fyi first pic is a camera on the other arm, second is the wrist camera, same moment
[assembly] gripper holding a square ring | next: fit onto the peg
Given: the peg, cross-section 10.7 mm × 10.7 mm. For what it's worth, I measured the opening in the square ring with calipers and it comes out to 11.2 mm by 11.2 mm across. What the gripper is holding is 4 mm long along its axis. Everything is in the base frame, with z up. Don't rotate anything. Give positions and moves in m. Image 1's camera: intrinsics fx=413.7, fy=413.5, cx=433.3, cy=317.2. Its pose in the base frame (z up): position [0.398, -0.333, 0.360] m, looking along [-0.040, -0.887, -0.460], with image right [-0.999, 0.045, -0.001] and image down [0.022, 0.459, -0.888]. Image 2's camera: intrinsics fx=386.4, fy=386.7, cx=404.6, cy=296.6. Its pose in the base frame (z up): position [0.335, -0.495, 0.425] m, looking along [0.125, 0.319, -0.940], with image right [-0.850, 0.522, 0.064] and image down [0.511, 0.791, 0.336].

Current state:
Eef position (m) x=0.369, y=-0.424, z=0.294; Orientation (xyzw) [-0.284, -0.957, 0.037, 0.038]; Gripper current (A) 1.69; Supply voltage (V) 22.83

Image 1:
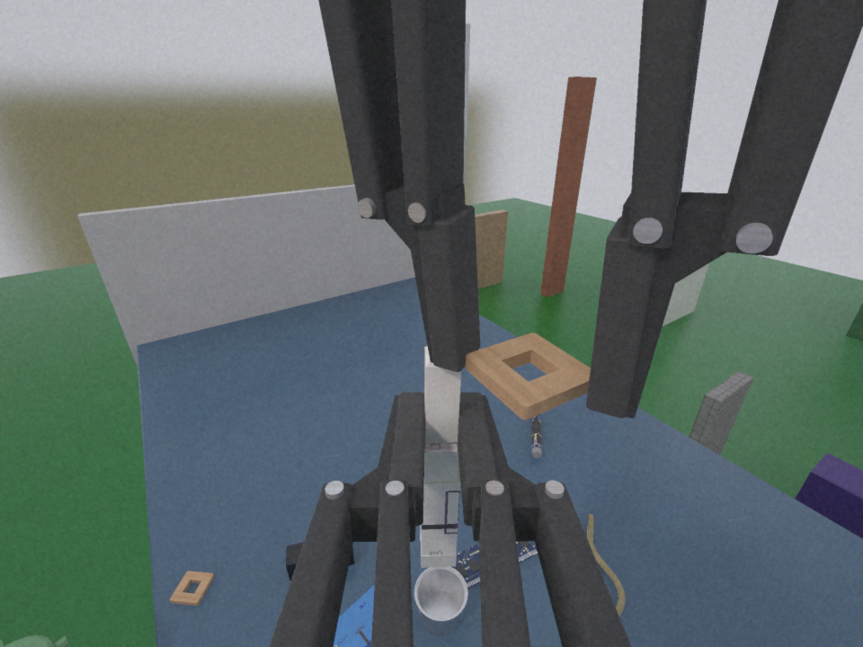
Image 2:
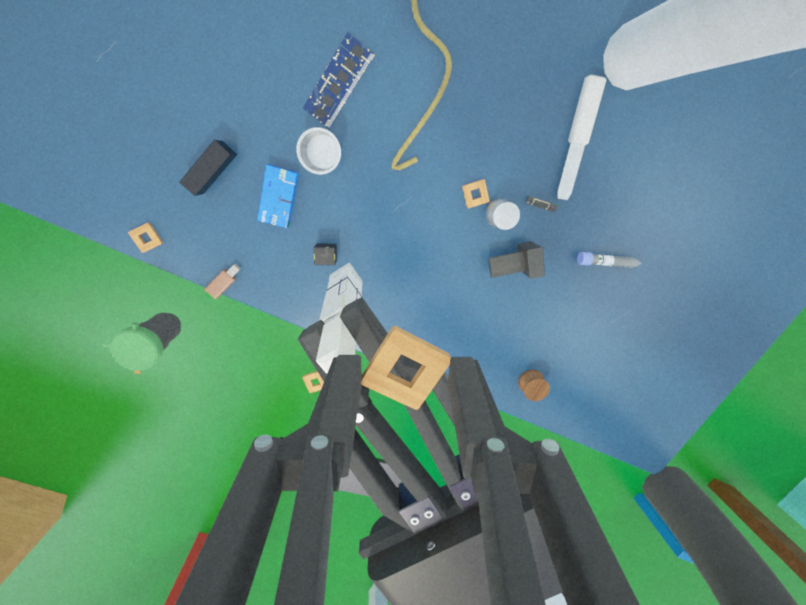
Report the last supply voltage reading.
22.83 V
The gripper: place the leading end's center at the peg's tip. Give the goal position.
x=0.392, y=-0.439, z=0.294
